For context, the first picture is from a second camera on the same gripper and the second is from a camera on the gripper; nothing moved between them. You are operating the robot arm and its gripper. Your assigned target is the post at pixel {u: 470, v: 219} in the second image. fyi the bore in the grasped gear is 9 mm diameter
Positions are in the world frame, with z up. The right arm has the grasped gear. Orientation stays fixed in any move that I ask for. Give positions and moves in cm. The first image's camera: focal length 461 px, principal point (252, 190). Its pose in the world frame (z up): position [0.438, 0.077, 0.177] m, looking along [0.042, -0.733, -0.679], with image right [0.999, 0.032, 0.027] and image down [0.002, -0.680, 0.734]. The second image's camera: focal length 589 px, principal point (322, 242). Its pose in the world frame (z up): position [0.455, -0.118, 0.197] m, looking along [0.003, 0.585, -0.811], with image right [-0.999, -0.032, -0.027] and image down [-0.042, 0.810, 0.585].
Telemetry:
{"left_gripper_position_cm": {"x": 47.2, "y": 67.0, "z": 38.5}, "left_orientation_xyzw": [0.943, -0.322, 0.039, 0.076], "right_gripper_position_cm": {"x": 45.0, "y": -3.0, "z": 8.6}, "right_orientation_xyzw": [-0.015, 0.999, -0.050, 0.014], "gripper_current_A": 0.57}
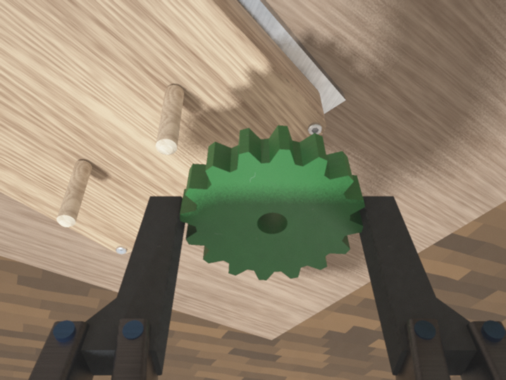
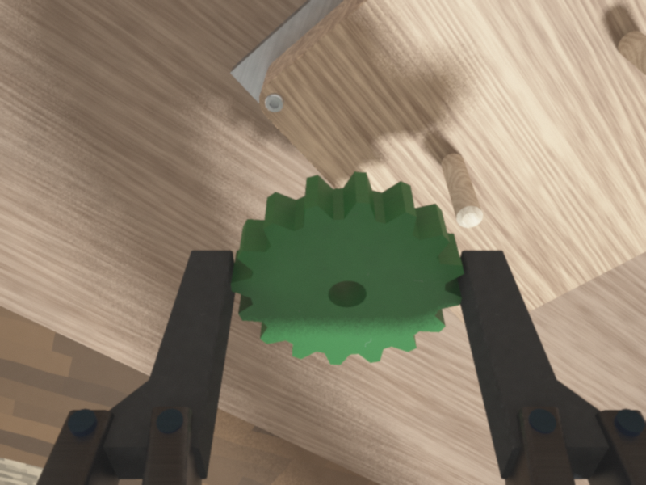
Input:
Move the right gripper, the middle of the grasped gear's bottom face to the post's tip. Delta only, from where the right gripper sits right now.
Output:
{"x": -3.5, "y": 0.0, "z": -2.2}
